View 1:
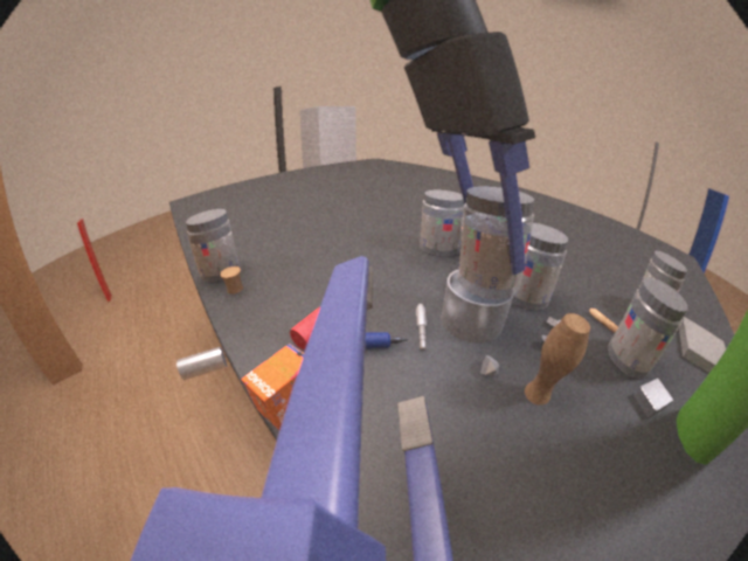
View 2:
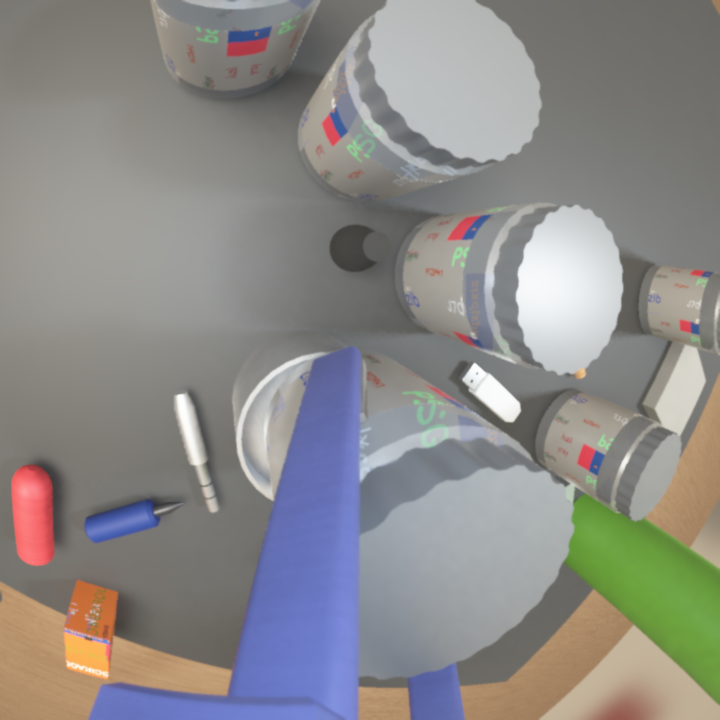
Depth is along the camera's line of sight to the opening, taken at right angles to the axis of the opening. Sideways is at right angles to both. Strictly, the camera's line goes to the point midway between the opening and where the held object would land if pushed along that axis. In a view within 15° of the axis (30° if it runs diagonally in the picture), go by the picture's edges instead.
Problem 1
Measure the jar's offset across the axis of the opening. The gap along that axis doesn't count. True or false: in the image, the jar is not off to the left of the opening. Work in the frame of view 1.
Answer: True
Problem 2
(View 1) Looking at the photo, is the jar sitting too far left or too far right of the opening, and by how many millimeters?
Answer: Too far right, 7 mm
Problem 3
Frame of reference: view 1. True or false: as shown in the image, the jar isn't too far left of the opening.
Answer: True
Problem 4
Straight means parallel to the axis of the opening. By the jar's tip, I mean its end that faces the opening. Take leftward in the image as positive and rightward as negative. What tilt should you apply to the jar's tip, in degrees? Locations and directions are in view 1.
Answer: 3°
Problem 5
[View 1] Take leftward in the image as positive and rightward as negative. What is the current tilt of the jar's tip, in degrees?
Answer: -3°
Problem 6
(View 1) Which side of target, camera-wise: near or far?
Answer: Far.
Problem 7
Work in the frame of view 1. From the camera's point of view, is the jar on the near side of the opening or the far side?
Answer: The far side.
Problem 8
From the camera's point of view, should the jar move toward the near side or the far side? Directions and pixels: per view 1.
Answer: Toward the near side.
